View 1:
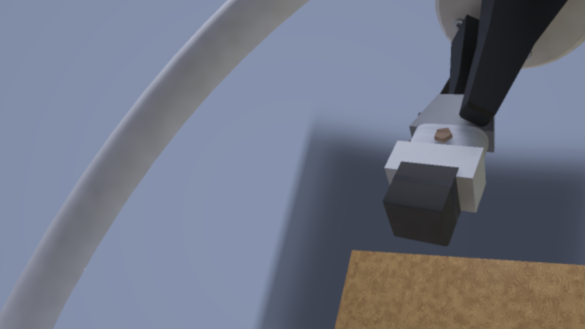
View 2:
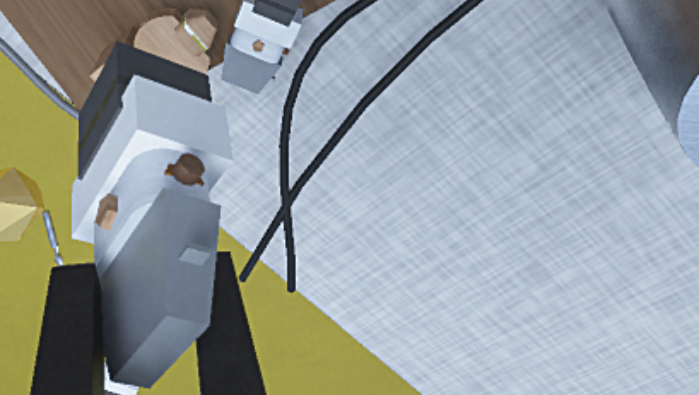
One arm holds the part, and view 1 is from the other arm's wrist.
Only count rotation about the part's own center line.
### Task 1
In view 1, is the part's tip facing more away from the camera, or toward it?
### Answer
toward
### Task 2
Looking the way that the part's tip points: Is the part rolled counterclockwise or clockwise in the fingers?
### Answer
clockwise
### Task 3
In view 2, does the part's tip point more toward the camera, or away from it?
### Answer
away
